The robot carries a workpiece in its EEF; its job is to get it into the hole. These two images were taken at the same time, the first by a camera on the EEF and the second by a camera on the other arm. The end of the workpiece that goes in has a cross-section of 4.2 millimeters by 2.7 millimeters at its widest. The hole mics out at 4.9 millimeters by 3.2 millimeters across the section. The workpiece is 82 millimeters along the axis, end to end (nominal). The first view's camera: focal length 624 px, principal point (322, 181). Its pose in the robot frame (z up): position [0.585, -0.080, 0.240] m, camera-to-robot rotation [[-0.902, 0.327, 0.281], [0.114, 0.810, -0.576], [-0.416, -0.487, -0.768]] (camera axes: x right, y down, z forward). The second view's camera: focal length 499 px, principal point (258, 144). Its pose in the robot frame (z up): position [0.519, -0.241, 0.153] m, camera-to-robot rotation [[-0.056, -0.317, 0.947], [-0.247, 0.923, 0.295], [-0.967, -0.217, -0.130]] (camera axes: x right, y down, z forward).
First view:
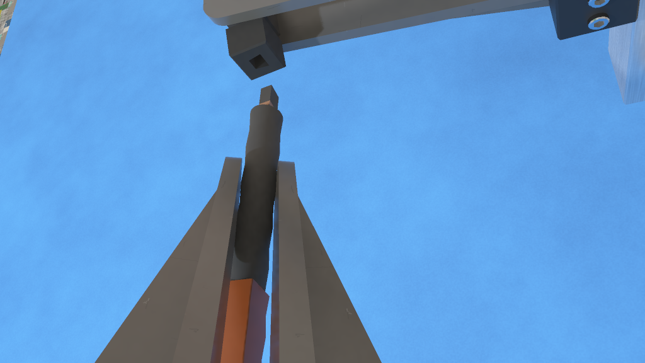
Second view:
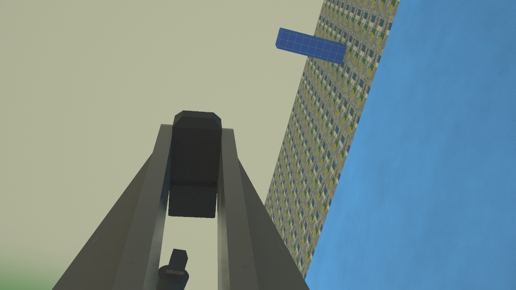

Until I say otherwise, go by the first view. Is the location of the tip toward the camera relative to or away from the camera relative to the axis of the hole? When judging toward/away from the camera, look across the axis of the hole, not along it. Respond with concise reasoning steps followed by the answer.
The first view: tip at (269, 91), hole at (258, 62)
The second view: tip at (179, 252), hole at (192, 209)
Let g be the gap along the axis, d the offset away from the first view's camera, and s the offset to the right in the first view
s ≈ 1.4 mm
In the first view it looks 6.6 mm out along the axis: 0.78 g + 0.62 d = 6.6
In the second view it looks -2.3 mm across the axis (right is positive): 0.94 d + 0.35 s = -2.3
Solving: g = 10.8 mm, d = -3.0 mm
So: toward
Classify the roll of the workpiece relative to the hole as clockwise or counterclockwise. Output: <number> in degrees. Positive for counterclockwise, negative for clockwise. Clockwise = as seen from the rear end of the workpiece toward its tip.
-4
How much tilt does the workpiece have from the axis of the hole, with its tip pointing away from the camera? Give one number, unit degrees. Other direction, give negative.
7
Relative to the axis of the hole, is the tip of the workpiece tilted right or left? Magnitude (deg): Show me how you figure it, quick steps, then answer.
Tip at (269, 91)
50 mm back along its center line: (245, 306)
If it were straight, that would be at (307, 313)
The difference has a component of 59.0 px left
At about 5.64 px/mm, that's 59.0 / 5.64 = 10.5 mm
Its rear end leans asin(10.5 / 50) = 12° that way, so its tip points right
So: right, 12 deg
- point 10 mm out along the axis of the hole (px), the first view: (264, 97)
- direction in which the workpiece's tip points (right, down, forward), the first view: [0.04, -0.83, 0.56]
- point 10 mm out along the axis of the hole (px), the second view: (189, 245)
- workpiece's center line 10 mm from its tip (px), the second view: (170, 282)
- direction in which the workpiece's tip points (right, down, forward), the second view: [0.29, -0.86, -0.43]
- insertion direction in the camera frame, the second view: [0.10, -0.95, -0.31]
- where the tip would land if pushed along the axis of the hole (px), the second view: (182, 213)
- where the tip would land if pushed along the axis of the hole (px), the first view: (263, 53)
